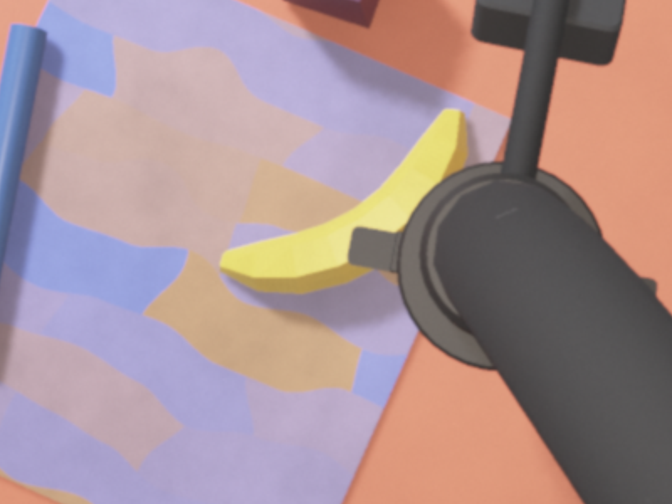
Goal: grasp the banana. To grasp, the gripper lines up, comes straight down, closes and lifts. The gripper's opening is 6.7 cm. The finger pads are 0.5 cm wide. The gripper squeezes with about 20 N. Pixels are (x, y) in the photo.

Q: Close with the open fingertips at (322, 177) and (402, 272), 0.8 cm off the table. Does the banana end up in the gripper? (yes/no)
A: yes
